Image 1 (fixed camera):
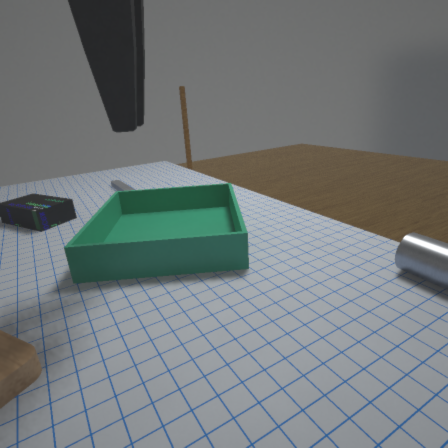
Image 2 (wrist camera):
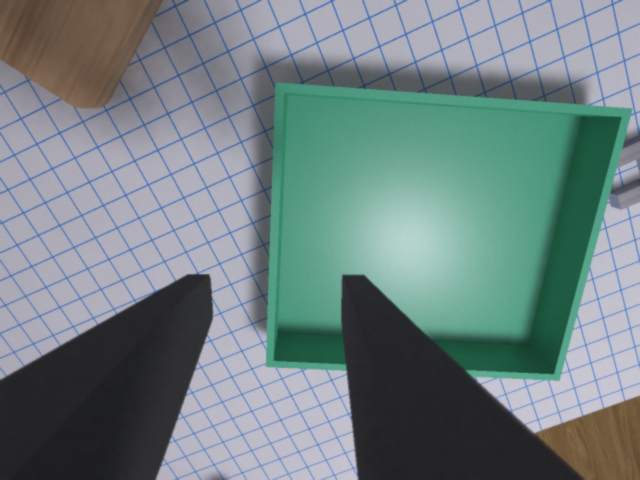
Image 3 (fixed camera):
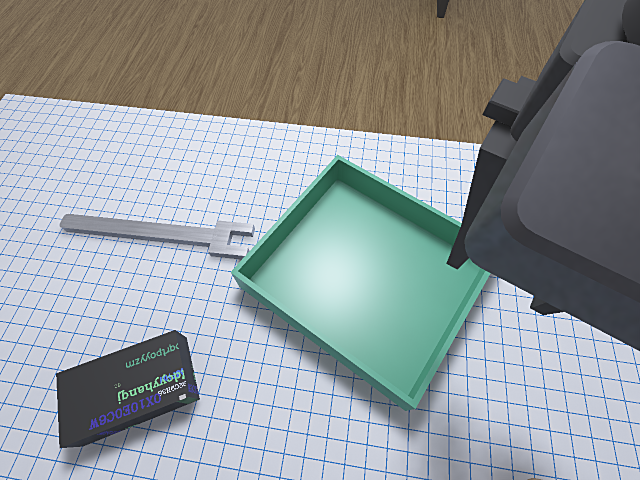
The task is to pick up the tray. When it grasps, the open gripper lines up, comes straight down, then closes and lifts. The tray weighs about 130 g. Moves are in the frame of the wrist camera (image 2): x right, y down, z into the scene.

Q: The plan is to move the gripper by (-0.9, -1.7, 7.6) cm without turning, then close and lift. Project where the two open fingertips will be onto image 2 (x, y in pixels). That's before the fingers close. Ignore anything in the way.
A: (234, 238) and (314, 238)

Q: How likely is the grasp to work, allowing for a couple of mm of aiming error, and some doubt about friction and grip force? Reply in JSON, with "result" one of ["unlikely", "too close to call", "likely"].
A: {"result": "unlikely"}
